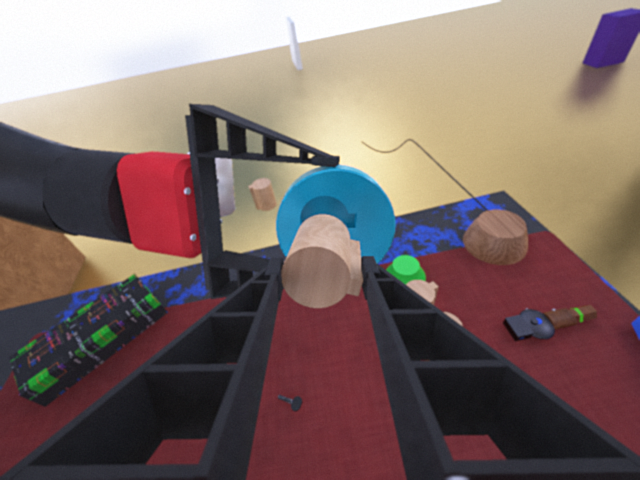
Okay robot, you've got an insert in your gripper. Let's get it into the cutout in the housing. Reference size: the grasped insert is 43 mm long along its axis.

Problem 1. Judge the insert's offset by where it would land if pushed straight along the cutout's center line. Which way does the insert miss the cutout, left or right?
left
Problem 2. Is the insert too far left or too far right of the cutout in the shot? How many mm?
Left, 1.2 mm
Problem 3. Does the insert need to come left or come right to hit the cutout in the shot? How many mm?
Right, 1.2 mm
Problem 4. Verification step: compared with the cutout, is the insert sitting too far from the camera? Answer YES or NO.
YES
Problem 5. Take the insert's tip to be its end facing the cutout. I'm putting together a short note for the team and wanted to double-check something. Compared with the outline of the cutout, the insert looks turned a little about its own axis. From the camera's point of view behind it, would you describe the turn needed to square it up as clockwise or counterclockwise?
Counterclockwise
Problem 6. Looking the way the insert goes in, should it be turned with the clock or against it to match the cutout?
Against it
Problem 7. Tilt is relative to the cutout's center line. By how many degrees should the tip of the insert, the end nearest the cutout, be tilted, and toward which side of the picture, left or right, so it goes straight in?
5° to the left
